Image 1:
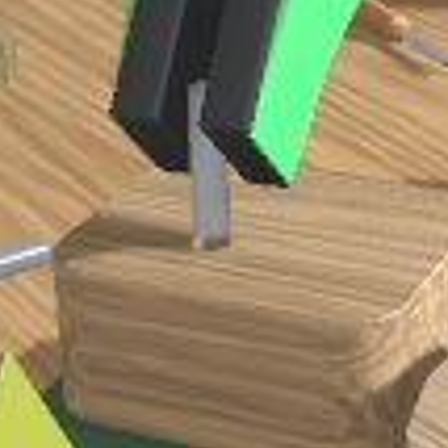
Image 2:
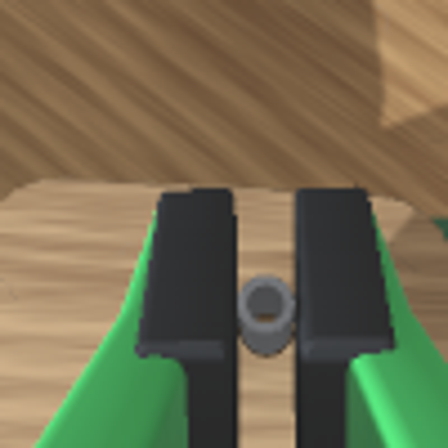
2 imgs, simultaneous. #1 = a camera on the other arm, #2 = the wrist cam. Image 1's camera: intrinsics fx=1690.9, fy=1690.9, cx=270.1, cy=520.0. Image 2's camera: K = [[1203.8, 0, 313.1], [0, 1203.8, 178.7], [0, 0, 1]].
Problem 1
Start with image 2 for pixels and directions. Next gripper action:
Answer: It's lined up and straight, so push it straight in.
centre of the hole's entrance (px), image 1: [211, 241]
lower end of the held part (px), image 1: [211, 229]
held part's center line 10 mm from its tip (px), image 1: [209, 170]
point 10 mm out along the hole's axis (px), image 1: [209, 182]
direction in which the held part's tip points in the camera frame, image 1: [0.00, 0.83, 0.56]
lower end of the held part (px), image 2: [266, 328]
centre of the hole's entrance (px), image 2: [266, 330]
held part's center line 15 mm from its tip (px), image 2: [265, 313]
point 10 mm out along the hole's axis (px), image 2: [266, 320]
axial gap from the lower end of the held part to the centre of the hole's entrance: 2.1 mm
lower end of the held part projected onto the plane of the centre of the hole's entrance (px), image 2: [266, 330]
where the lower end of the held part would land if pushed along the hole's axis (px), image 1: [211, 241]

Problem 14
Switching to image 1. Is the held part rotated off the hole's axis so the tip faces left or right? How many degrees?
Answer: 0 degrees
